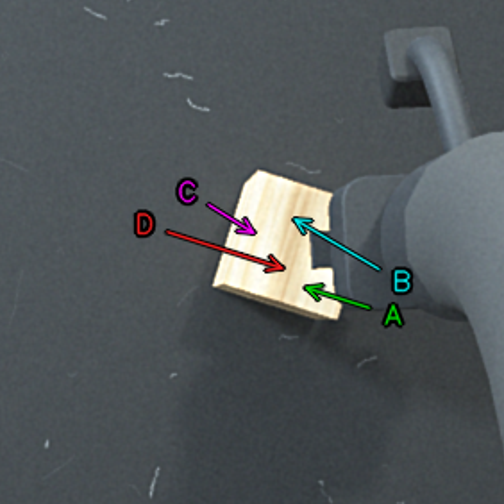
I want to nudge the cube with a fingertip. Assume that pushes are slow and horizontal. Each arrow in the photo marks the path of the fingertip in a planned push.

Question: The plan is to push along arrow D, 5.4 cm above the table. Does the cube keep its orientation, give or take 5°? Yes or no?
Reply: No
